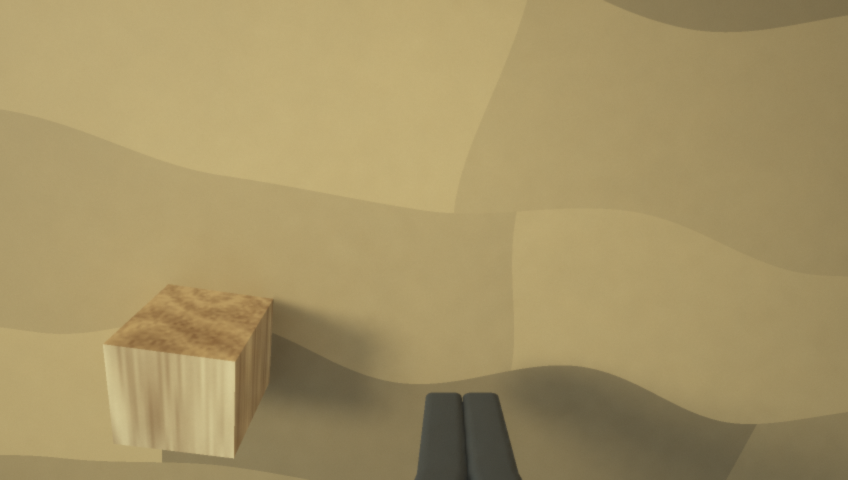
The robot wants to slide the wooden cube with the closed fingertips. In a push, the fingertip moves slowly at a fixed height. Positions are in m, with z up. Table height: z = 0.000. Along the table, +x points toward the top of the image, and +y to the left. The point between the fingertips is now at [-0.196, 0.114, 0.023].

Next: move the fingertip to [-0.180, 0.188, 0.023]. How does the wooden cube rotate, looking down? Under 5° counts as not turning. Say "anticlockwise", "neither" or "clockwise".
anticlockwise

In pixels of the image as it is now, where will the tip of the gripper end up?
[175, 361]
